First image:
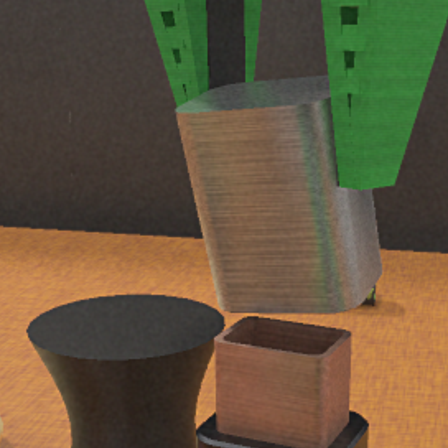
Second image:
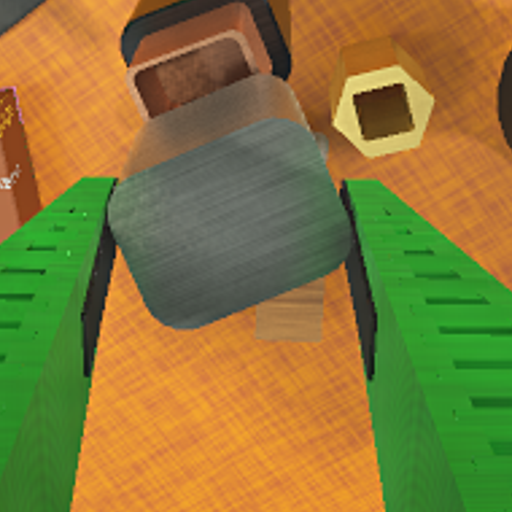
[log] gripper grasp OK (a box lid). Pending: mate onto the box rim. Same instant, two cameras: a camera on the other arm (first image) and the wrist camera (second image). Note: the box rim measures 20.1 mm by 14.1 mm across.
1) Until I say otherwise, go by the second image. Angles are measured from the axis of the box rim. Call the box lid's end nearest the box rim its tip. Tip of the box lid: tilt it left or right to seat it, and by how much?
Right by 2°
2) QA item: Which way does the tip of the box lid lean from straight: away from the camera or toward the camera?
The tip leans 11° away from the camera.
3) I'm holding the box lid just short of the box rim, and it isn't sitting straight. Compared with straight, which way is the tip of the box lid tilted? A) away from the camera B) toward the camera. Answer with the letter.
A
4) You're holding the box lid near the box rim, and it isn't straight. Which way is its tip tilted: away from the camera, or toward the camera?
away
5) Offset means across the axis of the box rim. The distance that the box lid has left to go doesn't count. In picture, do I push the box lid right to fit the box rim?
No
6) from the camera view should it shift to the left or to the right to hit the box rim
to the left
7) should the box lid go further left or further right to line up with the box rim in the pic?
further left
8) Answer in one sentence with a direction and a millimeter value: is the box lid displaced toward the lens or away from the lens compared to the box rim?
It is displaced 8 mm away from the lens.
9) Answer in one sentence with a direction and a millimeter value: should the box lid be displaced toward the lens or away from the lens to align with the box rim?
It should be displaced 8 mm toward the lens.
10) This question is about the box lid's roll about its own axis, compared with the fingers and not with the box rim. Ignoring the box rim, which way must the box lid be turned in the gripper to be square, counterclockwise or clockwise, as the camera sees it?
It must be turned clockwise in the gripper.
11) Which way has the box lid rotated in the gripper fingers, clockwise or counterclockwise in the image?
Counterclockwise
